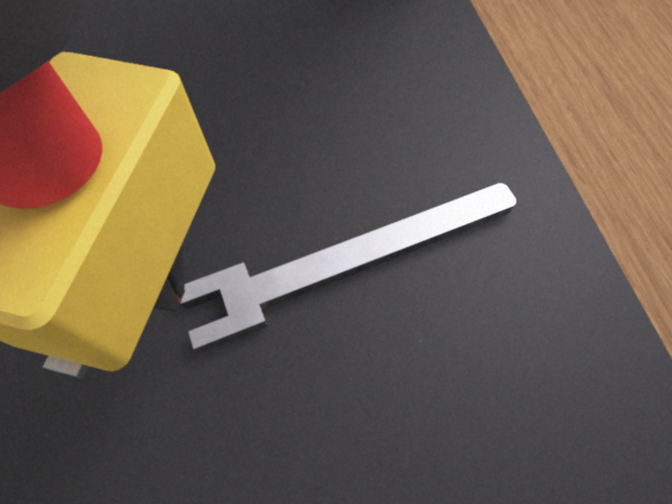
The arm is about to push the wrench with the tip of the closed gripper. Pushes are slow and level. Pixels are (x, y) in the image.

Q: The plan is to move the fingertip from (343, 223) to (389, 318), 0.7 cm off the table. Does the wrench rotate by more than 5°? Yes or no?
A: Yes
